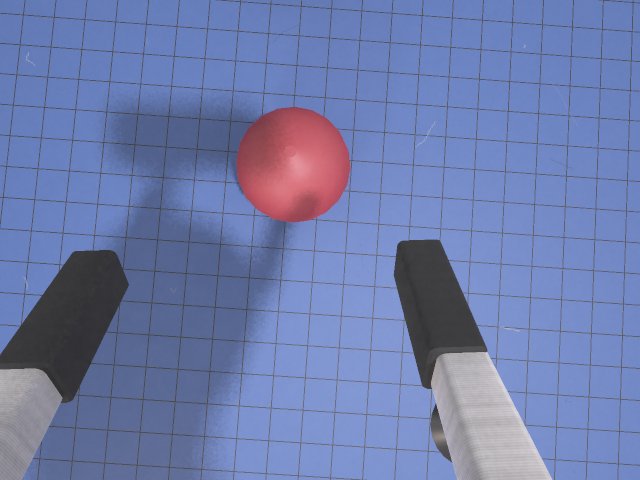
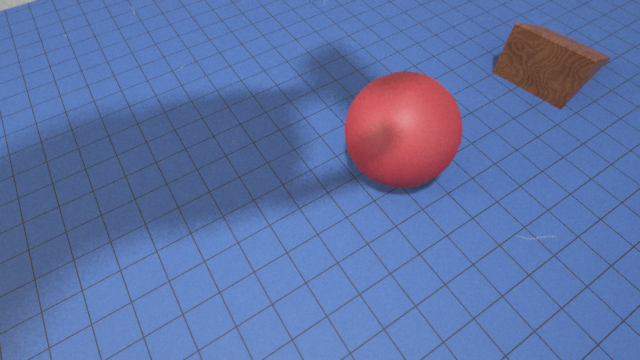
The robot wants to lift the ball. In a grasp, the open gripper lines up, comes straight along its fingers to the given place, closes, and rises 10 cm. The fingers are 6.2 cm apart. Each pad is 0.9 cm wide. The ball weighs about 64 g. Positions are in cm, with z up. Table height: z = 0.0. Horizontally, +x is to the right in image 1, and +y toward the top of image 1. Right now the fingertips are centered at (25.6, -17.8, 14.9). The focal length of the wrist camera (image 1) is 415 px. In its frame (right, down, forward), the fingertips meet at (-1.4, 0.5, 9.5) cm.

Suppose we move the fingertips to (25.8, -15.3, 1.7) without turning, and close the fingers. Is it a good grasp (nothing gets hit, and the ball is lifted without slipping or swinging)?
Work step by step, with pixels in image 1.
Open fingertips: (238, 218) and (351, 214)
Their height above the table: 1.7 cm
Way in: clear.
The fingers overlap it by 1.2 cm from their tips.
They meet a corner or a slope.
That's too steep for friction to hold.
Answer: No

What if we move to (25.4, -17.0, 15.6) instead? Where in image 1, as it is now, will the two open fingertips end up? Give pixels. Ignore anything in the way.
(98, 228) and (391, 218)

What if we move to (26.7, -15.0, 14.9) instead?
(172, 147) and (439, 139)
